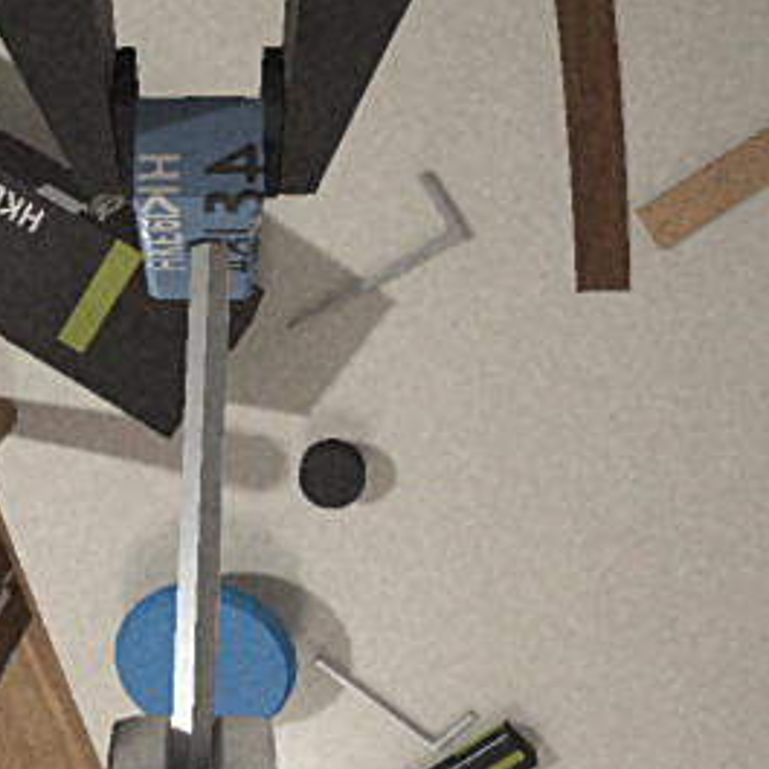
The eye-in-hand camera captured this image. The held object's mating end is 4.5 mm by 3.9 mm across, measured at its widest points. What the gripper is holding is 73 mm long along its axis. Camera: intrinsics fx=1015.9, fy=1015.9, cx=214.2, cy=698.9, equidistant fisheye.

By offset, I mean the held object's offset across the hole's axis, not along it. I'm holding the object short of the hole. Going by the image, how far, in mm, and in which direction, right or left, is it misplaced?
0.7 mm, right
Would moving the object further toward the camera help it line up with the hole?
No
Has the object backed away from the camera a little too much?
No
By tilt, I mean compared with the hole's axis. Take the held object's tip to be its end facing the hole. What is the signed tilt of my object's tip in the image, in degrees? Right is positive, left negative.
2.0°
